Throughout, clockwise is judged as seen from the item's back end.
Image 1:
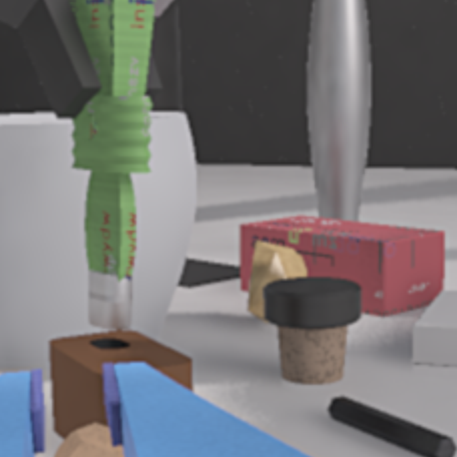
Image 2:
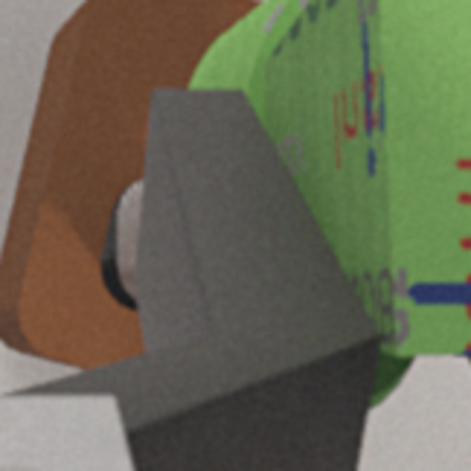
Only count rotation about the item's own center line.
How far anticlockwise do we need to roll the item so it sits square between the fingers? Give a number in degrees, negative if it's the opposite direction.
0.0
